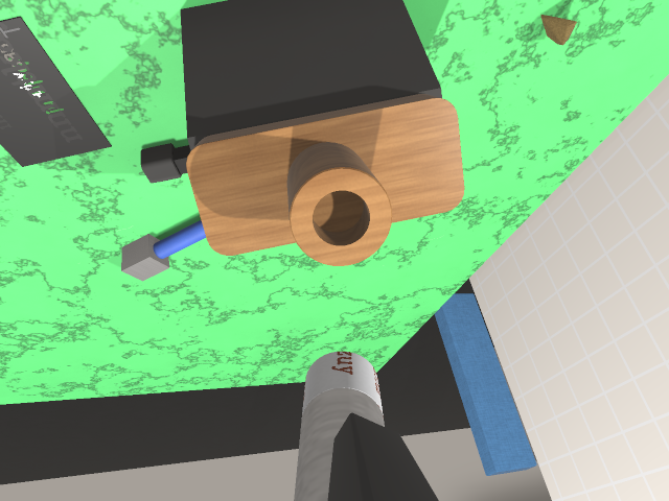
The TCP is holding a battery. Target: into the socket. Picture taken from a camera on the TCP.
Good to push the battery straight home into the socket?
No. Swing the battery's tail end 5° right and 4° away from the camera, pivoting on its tip. Shift the battery 10 mm right and 14 mm towards the camera. Then guide it straight in.
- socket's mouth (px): (341, 218)
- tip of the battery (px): (341, 382)
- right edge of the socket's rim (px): (369, 211)
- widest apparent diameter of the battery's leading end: 72 px
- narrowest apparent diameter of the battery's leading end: 63 px
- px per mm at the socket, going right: 3.4
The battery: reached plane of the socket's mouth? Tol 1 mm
no
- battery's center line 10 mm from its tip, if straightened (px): (347, 414)
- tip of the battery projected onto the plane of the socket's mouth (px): (319, 269)
